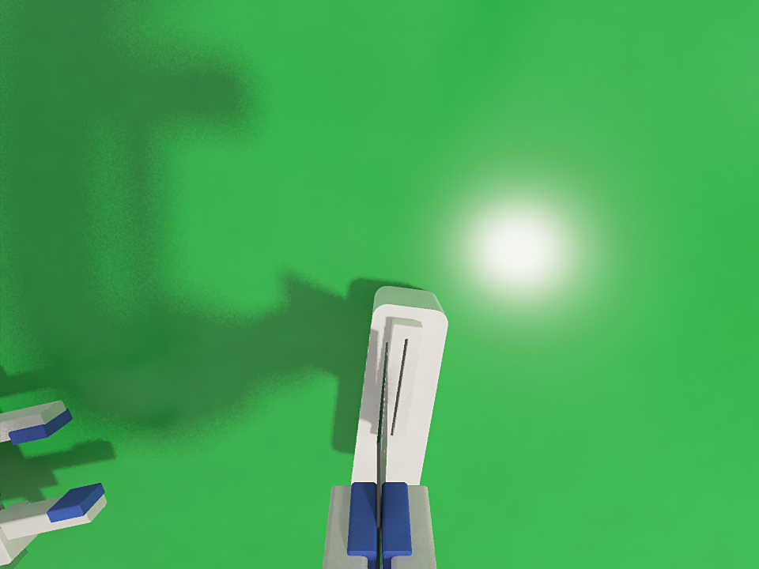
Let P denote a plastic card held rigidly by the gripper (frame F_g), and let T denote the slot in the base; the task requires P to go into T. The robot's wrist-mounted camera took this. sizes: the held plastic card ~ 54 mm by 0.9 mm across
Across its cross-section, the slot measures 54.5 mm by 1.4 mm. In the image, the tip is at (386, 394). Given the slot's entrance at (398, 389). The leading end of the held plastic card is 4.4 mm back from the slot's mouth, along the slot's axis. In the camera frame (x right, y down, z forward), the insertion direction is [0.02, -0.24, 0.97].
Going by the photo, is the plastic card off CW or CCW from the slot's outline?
It's off 7° CCW.
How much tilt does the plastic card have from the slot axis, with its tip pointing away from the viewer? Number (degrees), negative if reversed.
+5
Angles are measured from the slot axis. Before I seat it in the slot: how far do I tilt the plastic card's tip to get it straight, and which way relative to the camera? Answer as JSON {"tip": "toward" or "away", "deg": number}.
{"tip": "toward", "deg": 5}
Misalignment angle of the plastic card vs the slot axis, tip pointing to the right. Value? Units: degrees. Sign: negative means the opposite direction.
+2
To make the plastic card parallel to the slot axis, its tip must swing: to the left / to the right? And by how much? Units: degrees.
2° left
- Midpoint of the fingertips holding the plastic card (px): (379, 498)
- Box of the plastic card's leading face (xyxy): [385, 344, 387, 442]
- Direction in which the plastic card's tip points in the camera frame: [0.05, -0.15, 0.99]
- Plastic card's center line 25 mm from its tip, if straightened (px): (386, 425)
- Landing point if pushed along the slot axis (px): (386, 390)
